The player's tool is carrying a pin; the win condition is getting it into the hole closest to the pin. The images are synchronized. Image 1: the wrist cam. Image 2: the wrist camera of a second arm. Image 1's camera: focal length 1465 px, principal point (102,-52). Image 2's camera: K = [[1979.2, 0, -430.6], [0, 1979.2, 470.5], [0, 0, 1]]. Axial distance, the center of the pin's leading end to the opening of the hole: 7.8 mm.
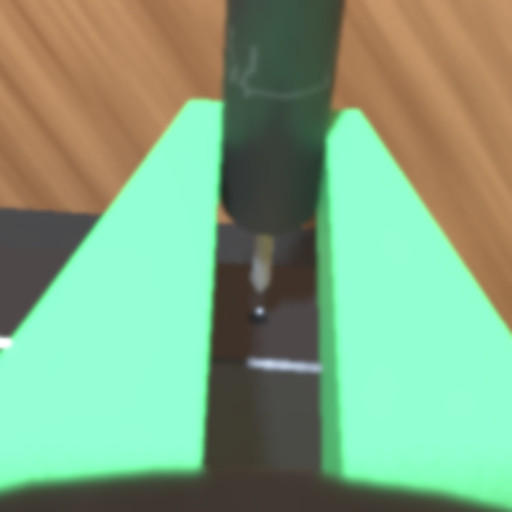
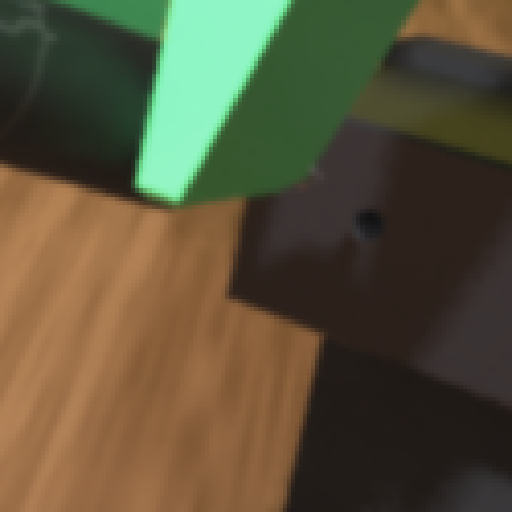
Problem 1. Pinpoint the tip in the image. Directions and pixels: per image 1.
(259,292)

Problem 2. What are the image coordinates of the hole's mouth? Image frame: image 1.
(258,317)

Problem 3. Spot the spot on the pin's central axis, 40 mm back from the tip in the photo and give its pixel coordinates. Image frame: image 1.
(279,63)

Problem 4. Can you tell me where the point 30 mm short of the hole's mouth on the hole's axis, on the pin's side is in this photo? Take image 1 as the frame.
(274,99)

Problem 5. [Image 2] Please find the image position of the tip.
(323,181)

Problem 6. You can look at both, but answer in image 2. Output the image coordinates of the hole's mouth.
(369,225)

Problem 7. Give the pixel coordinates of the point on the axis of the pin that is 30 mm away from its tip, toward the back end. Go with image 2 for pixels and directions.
(85,102)

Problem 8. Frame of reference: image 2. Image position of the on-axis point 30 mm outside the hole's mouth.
(107,301)

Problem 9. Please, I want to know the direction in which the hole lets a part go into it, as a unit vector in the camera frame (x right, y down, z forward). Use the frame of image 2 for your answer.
[0.81, -0.24, 0.54]

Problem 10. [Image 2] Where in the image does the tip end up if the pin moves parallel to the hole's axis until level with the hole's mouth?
(386,165)

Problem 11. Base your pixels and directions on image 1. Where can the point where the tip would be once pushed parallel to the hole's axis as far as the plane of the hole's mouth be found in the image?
(255,346)

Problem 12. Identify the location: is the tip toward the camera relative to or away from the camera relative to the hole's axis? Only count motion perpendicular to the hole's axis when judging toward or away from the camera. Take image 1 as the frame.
Toward

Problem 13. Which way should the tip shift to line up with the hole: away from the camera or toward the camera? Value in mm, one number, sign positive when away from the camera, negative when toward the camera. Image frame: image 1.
4.8

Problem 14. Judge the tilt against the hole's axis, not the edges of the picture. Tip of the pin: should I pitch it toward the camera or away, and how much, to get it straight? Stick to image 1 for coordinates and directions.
Toward, 19°

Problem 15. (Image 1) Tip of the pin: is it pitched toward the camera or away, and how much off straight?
Away, 19°
